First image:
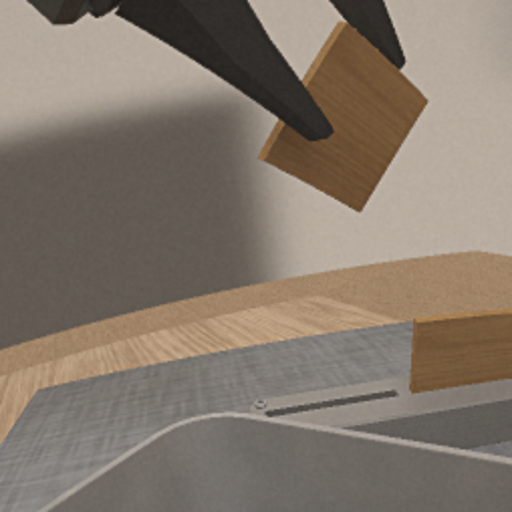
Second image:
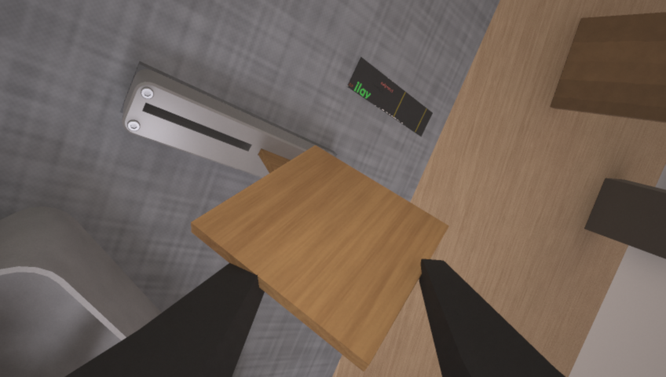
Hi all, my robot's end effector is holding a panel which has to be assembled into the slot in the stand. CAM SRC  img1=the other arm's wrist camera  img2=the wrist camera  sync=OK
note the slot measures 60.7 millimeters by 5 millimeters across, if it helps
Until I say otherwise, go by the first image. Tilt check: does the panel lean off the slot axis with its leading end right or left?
Left
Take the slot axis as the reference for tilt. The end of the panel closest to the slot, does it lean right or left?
It leans left.
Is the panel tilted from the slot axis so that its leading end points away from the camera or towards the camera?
Towards
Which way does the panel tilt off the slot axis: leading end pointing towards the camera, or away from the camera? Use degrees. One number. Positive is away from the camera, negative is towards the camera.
-13
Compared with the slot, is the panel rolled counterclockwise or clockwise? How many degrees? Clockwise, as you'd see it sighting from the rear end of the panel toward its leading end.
Counterclockwise, 29°
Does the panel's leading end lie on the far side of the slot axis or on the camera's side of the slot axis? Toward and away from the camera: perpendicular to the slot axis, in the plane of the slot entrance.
Far side
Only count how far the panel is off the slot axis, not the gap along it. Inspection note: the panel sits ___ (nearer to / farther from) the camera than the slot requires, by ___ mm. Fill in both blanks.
Farther from, 19.0 mm
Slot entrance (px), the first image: (332, 403)
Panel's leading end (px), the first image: (313, 187)
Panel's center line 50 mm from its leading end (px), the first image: (376, 83)
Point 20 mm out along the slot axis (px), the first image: (331, 365)
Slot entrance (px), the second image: (202, 129)
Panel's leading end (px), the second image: (263, 181)
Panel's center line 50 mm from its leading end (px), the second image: (385, 264)
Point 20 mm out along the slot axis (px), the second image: (207, 143)
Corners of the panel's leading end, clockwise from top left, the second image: (190, 222), (314, 144), (312, 153), (190, 231)
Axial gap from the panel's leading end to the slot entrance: 91.6 mm
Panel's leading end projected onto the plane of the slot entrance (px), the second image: (217, 99)
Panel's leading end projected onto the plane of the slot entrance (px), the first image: (324, 380)
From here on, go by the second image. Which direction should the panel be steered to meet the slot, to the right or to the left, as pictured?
It should be steered to the left.
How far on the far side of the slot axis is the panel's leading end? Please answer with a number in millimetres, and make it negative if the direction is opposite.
-12.9
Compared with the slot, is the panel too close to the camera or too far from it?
Too close
